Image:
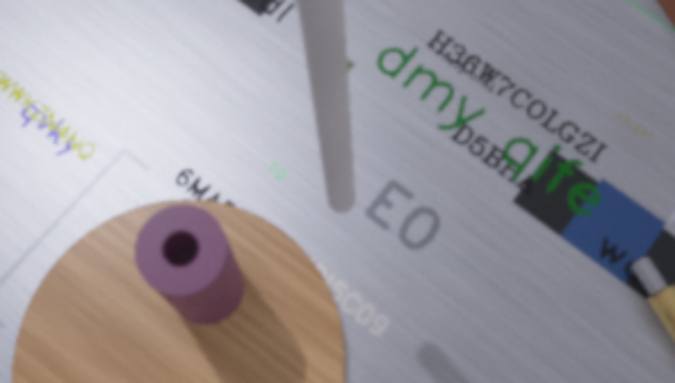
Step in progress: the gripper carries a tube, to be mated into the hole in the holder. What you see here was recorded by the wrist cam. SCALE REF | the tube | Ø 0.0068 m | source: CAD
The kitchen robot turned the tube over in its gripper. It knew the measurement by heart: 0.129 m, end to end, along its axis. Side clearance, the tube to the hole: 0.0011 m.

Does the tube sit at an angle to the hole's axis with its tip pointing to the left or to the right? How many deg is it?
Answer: Right, 3°
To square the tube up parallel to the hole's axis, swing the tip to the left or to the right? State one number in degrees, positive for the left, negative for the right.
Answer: 3
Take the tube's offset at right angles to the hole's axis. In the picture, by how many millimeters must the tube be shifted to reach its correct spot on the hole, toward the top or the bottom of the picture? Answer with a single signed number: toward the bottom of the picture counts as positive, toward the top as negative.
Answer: +9.6 mm
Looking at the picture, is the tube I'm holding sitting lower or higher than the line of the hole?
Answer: higher
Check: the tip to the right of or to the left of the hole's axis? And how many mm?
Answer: Right, 39.5 mm
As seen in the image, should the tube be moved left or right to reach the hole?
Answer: Left
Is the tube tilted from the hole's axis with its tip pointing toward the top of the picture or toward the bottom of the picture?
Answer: Down
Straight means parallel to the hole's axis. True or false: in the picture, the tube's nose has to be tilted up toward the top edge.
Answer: True
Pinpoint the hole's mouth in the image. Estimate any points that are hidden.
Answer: [180, 248]
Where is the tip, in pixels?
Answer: [341, 199]
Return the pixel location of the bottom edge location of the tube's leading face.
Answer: [341, 213]
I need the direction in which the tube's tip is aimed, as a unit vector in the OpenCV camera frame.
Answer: [0.06, 0.39, 0.92]
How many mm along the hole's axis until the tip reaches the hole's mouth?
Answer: 9.9 mm
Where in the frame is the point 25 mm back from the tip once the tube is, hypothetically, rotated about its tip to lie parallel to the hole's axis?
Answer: [344, 167]
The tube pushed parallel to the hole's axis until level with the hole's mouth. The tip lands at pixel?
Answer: [340, 210]
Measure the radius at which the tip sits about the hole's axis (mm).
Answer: 40.7 mm
